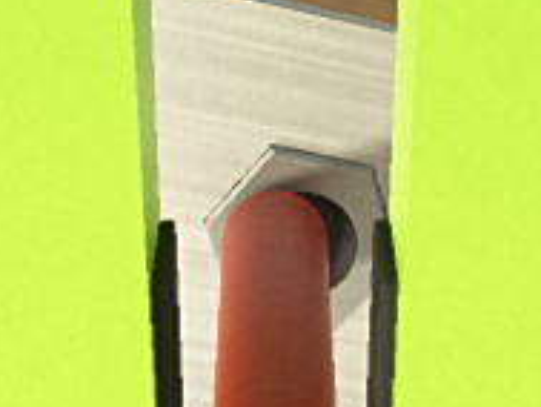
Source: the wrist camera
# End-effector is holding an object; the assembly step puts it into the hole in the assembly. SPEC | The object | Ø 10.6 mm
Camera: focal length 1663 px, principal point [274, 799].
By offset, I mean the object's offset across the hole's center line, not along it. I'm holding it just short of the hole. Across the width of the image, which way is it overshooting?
To the left.

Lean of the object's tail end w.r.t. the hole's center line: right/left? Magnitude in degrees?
0 degrees

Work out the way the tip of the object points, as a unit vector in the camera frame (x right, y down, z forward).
[0.00, -0.66, 0.75]

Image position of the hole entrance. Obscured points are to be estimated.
[303, 246]

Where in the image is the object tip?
[274, 241]

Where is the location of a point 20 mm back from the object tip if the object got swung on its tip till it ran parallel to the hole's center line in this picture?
[274, 330]

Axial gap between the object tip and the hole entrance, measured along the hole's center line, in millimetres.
1.3 mm

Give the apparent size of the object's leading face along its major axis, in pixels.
105 px

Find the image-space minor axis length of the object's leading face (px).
101 px

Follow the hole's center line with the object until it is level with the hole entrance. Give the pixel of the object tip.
[274, 236]

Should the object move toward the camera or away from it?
away

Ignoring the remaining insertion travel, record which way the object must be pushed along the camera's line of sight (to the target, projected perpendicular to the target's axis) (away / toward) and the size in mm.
Away, 1.1 mm

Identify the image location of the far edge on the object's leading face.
[275, 291]

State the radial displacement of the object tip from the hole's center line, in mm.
3.1 mm
